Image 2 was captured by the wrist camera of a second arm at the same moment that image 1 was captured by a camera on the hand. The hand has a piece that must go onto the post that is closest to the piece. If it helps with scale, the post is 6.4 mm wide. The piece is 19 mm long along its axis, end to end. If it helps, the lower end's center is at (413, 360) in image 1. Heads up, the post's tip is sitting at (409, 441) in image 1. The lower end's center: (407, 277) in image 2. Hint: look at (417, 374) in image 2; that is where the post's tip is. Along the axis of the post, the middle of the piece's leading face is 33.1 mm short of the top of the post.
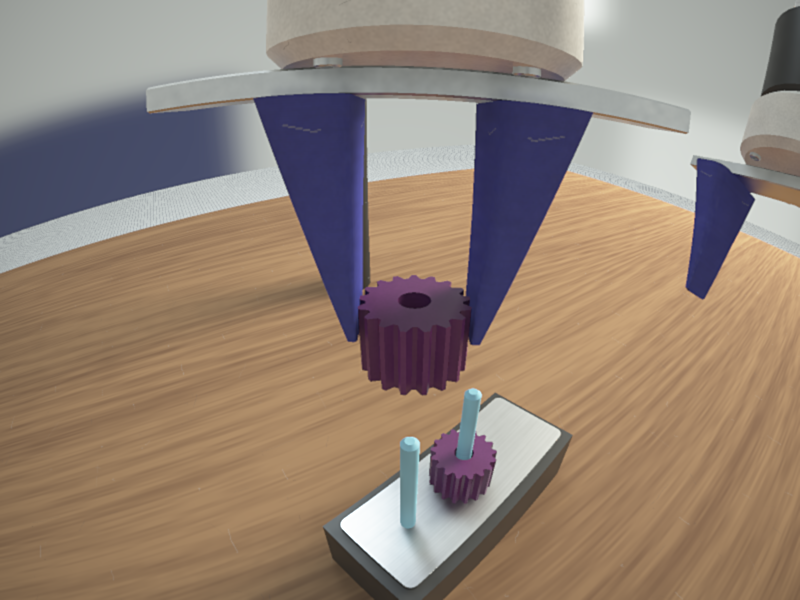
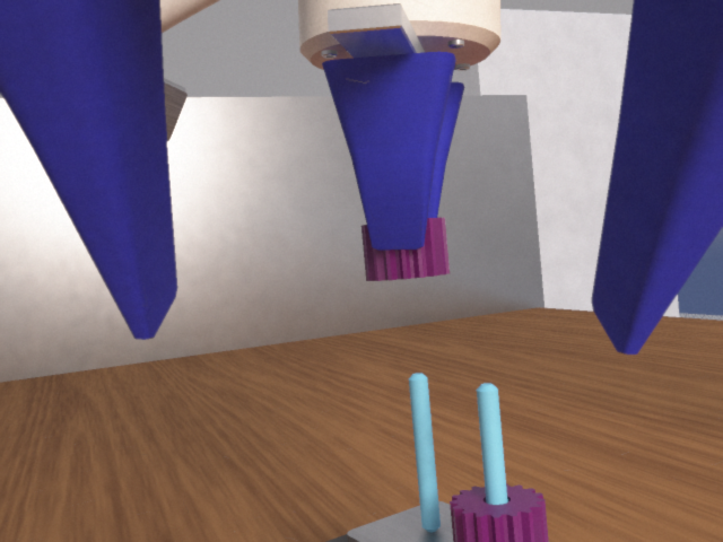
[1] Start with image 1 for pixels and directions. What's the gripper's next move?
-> It's lined up and straight, so push it straight on.
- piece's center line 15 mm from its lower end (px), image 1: (414, 313)
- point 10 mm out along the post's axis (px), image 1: (410, 419)
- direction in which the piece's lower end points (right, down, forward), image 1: [0.00, 0.87, 0.49]
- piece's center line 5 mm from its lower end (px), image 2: (406, 262)
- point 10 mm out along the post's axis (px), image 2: (414, 344)
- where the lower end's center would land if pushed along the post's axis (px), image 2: (416, 374)
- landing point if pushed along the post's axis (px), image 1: (411, 441)
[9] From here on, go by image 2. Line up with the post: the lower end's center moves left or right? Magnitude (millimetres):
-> right, 0.3 mm
